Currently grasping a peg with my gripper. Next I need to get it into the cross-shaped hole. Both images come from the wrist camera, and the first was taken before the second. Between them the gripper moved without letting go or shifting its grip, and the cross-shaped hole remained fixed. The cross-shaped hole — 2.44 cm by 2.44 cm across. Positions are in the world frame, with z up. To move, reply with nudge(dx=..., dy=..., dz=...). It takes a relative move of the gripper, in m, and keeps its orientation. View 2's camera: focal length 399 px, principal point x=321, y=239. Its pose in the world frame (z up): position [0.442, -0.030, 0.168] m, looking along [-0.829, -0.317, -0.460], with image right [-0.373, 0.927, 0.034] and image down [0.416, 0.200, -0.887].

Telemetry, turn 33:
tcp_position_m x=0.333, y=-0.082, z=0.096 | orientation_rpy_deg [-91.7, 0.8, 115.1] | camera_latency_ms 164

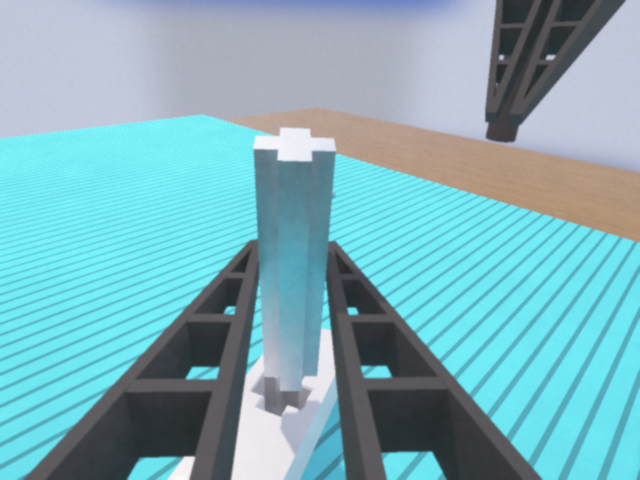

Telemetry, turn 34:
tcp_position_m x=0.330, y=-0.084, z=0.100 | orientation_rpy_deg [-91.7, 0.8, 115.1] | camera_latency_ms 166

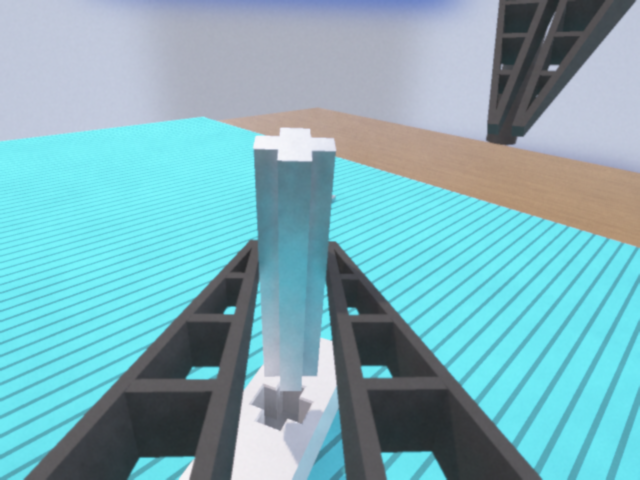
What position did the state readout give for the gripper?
x=0.330, y=-0.084, z=0.100

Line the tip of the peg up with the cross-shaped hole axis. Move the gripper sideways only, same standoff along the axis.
nudge(dx=0.000, dy=-0.004, dz=0.000)
